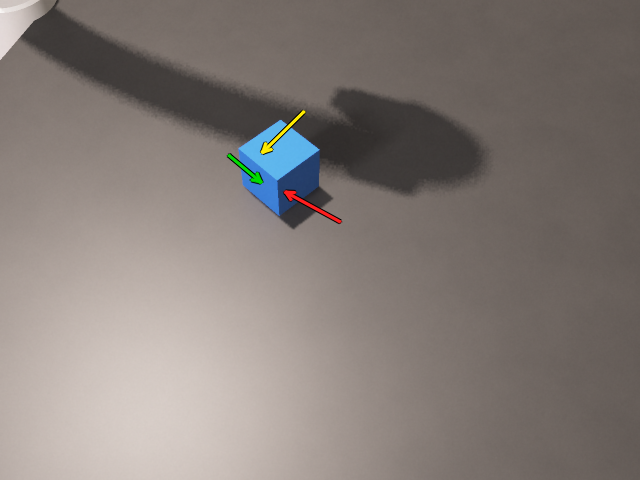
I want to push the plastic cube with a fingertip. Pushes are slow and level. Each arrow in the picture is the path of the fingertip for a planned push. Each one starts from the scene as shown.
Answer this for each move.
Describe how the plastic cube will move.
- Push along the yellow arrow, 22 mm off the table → It slides, and turns counterclockwise by about 30° (seen from above).
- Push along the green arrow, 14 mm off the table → It slides, and turns counterclockwise by about 40° (seen from above).
